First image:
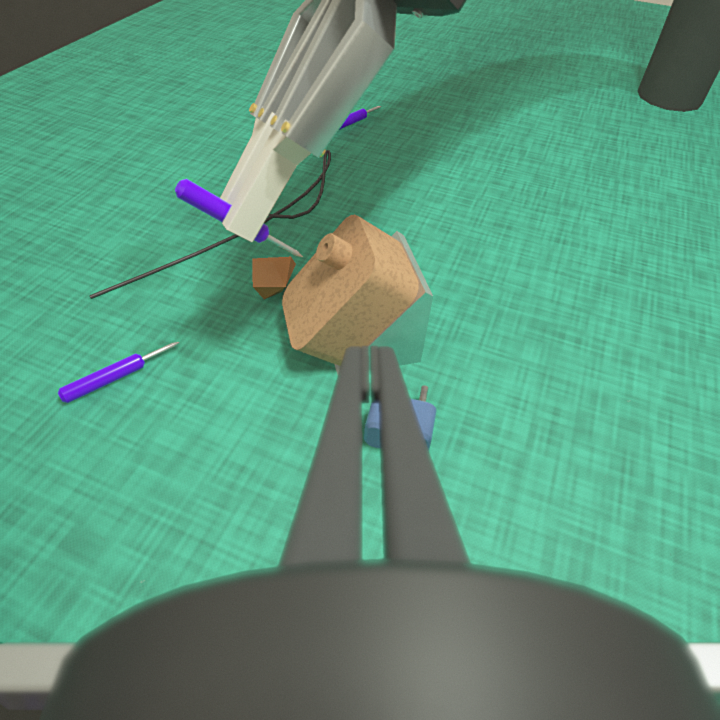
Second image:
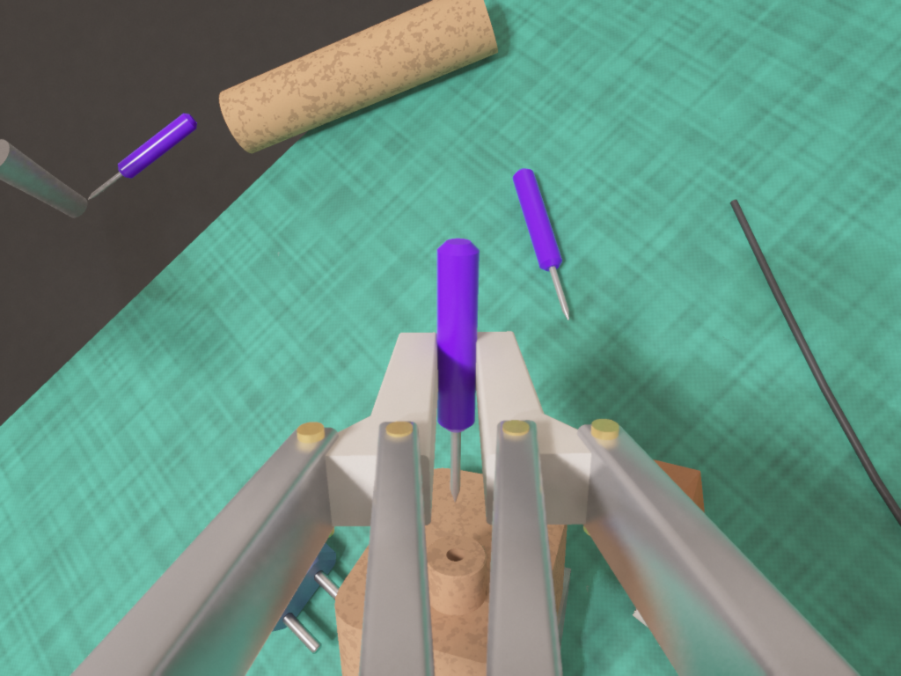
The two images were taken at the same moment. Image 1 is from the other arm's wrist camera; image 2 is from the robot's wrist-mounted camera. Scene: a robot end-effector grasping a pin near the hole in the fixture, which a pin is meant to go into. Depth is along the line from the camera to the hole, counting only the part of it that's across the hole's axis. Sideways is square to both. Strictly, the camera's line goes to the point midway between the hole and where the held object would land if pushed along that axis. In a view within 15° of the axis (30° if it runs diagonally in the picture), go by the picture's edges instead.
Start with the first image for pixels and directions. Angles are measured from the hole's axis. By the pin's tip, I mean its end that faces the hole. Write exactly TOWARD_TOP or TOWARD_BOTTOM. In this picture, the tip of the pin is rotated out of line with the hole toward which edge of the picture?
TOWARD_BOTTOM

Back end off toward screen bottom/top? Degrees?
Toward screen top, 2°

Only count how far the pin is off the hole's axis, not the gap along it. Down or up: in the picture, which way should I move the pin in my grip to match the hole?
up

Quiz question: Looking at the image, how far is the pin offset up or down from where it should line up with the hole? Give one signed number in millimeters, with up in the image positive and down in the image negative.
-10 mm

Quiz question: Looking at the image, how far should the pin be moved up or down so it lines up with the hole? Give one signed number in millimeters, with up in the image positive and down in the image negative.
+10 mm

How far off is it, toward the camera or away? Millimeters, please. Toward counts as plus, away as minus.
-2 mm

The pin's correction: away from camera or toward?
Toward the camera.

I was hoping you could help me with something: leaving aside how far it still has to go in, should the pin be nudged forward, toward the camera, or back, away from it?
forward
